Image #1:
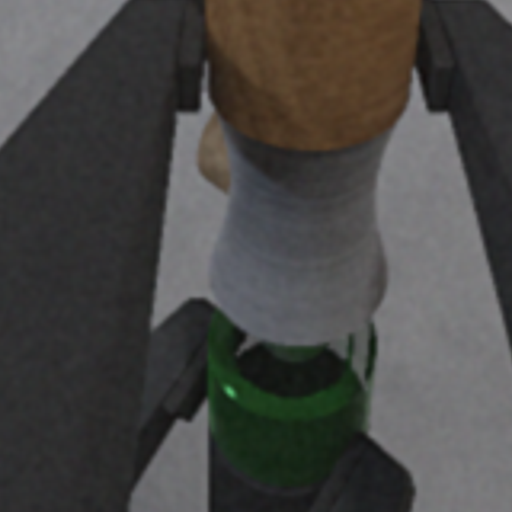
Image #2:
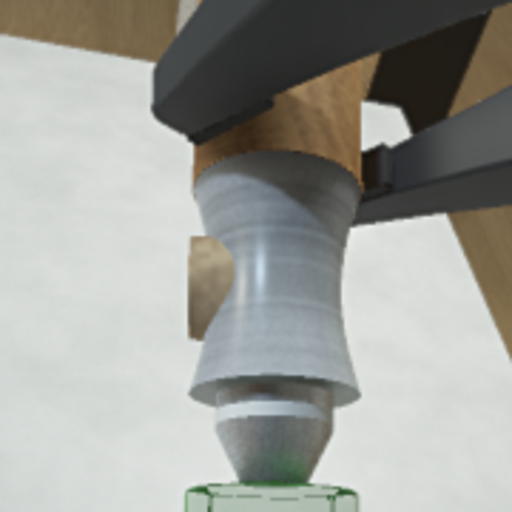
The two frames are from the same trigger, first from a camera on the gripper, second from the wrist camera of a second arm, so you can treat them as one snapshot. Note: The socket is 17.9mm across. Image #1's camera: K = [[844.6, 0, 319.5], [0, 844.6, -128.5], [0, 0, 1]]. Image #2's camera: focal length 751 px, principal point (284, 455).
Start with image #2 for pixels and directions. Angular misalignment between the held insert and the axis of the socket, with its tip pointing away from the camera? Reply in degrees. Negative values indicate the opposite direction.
0

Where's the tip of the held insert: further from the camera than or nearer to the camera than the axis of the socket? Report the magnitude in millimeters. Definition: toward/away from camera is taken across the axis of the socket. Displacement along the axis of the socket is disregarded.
0 mm

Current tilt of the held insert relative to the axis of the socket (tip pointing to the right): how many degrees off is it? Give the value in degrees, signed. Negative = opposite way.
0

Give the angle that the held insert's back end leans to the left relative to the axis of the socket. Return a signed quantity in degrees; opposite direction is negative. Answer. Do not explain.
0

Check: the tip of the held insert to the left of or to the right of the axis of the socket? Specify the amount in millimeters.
0 mm
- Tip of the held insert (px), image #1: (295, 331)
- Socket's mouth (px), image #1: (293, 335)
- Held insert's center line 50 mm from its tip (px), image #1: (311, 38)
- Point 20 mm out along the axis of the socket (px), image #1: (298, 231)
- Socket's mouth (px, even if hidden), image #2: (272, 491)
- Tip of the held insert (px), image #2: (273, 484)
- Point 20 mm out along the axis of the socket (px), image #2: (274, 354)
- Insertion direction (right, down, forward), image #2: [-0.01, 0.99, -0.14]
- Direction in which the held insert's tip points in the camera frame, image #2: [-0.01, 0.99, -0.15]
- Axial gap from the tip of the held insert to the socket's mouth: 1 mm
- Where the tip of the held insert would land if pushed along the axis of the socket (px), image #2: (273, 491)
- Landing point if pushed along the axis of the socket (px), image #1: (294, 336)

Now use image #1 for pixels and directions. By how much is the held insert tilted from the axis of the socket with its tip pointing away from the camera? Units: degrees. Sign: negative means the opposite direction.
0
